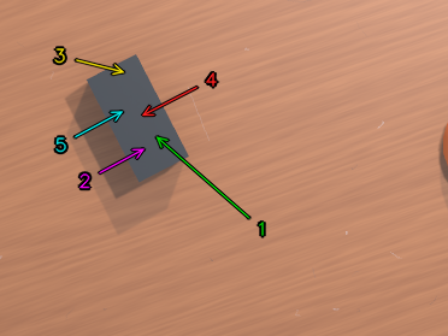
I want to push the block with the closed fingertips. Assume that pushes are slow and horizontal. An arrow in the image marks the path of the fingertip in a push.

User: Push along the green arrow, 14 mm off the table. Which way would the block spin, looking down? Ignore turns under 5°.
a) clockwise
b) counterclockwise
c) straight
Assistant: c
